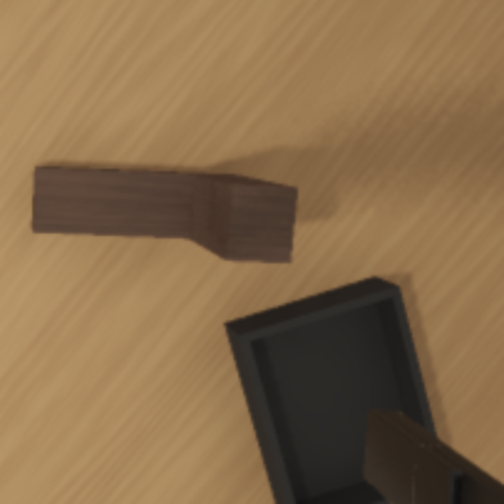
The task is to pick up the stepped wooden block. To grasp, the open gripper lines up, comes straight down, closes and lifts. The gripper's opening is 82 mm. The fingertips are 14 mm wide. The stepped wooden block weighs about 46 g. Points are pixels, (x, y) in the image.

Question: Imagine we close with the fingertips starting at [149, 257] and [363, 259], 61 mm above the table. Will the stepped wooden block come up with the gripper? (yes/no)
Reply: yes
